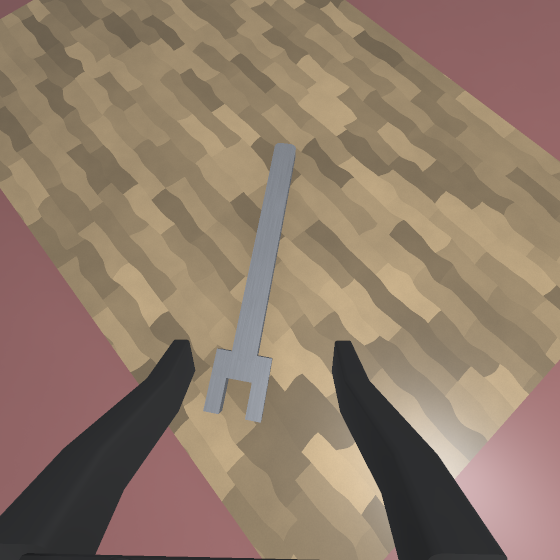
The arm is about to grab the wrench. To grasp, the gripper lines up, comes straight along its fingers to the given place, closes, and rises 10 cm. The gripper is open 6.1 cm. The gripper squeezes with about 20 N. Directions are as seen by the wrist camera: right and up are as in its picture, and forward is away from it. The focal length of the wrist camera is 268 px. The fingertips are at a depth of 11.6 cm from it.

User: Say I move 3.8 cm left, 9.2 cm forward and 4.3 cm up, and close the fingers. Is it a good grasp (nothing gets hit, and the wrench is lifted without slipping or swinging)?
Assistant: No.

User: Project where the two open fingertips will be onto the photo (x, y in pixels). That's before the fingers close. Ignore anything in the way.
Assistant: [182, 267] and [260, 267]

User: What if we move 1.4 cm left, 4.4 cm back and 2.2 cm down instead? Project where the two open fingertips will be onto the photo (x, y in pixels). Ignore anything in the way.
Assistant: [87, 483] and [313, 487]

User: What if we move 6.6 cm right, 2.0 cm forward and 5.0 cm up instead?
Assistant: [335, 248] and [456, 247]
